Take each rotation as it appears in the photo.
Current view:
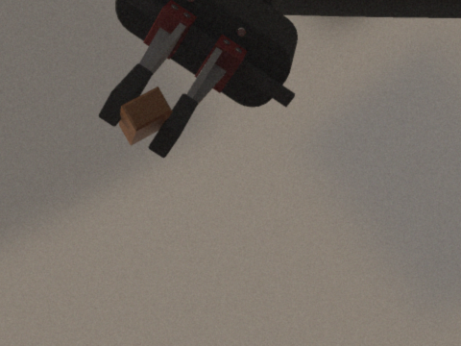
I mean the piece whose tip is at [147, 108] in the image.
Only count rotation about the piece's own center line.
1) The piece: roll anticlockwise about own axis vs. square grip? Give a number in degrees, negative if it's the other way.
-28

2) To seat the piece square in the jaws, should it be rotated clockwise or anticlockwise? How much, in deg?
28 degrees anticlockwise
